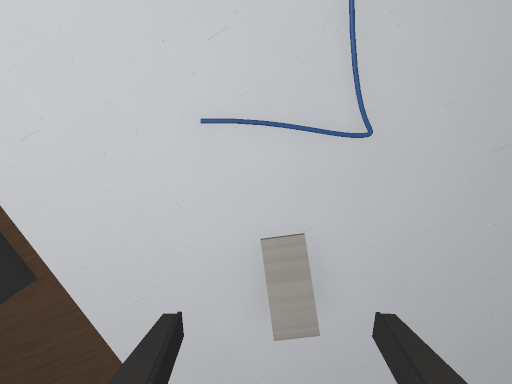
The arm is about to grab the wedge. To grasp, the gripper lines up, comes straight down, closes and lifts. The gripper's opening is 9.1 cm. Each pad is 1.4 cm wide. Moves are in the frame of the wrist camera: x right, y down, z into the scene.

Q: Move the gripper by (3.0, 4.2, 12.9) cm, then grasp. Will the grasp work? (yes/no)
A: yes

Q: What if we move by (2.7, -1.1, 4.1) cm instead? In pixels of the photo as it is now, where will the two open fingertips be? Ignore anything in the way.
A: (242, 273) and (385, 273)

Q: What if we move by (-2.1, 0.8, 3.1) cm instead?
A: (163, 309) and (314, 309)

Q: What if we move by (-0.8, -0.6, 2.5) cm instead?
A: (181, 290) and (339, 290)

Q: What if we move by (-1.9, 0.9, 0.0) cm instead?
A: (143, 343) and (333, 343)
